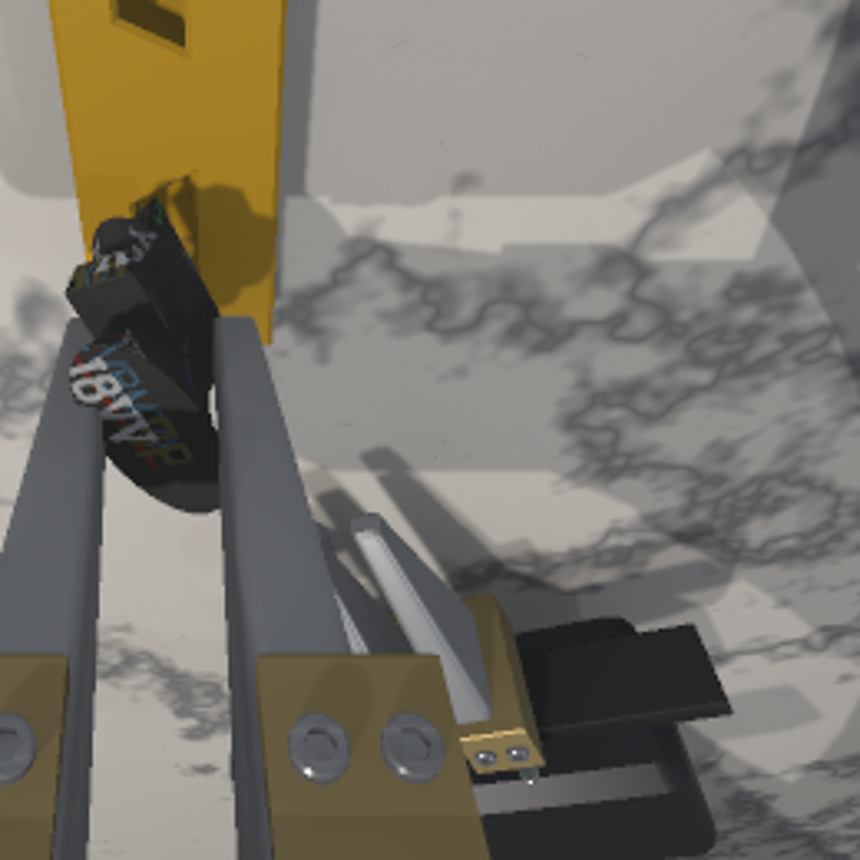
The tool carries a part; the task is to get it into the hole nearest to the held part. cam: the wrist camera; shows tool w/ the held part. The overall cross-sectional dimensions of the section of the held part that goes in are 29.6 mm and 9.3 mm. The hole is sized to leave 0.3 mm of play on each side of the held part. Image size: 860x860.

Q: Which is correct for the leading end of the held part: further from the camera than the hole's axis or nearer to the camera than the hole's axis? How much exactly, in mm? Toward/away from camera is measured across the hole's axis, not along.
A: 0.4 mm nearer

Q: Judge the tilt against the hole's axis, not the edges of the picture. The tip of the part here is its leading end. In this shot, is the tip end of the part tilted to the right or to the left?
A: It's tilted to the right.

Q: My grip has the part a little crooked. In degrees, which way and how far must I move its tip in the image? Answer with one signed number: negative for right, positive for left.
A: 3°

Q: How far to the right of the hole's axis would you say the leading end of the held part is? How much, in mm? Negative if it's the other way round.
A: -0.1

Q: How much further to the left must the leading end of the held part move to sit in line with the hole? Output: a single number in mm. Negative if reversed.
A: -0.1

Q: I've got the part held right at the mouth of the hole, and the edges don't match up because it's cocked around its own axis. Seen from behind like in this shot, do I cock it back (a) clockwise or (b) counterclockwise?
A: a

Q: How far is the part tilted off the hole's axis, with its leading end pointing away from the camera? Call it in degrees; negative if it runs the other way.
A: 0
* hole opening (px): (166, 248)
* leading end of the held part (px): (165, 262)
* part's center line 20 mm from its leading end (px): (160, 345)
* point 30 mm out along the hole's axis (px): (167, 374)
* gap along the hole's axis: 4.3 mm
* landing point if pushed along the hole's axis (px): (165, 246)
